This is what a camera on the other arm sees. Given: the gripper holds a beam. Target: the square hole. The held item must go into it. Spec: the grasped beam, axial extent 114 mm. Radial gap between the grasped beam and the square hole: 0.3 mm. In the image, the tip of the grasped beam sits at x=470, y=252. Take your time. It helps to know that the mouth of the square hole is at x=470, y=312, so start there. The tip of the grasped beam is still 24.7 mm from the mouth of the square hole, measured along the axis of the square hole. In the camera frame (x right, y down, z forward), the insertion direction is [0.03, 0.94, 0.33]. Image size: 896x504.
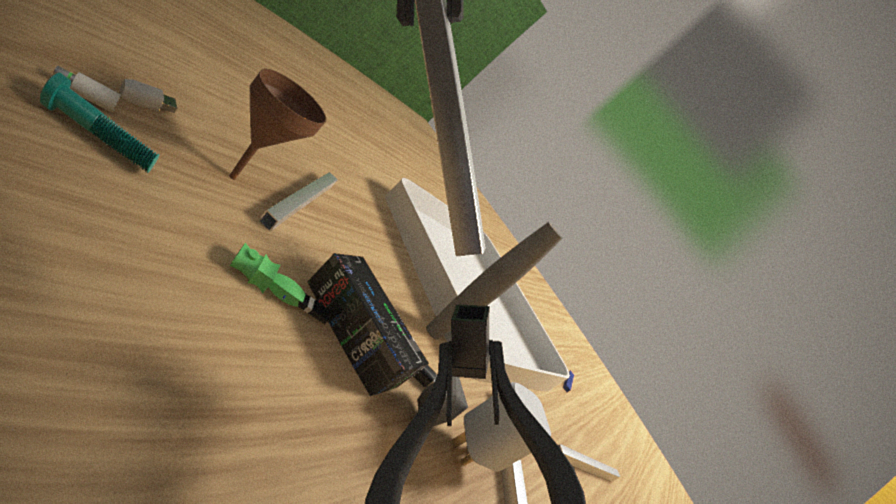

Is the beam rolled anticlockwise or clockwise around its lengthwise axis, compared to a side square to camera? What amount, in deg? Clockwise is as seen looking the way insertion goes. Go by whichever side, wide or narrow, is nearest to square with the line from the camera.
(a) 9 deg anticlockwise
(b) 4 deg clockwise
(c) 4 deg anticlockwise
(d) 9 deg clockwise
d
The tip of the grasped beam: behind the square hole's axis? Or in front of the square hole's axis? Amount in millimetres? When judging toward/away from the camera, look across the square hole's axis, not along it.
in front, 0.1 mm
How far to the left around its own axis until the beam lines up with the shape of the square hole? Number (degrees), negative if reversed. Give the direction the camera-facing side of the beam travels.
0
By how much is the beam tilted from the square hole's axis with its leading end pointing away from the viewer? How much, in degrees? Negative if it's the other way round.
-8
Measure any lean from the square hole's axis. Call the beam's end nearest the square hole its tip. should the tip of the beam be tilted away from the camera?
yes
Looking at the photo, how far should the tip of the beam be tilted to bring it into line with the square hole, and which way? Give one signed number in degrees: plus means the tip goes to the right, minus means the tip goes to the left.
-8°
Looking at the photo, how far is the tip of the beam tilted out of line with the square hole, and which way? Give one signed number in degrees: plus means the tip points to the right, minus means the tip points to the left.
8°
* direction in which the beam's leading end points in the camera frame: [0.15, 0.97, 0.19]
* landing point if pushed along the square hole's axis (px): x=471, y=312
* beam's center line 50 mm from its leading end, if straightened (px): x=468, y=112
